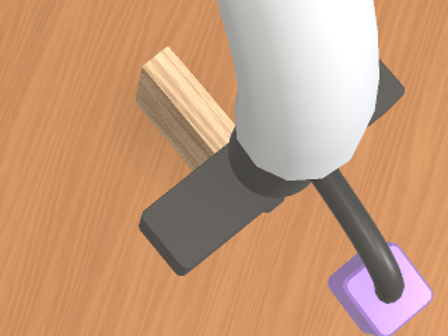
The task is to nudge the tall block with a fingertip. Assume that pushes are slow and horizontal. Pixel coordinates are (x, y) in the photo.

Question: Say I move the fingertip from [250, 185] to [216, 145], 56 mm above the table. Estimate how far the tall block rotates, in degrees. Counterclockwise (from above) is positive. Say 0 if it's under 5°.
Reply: 0
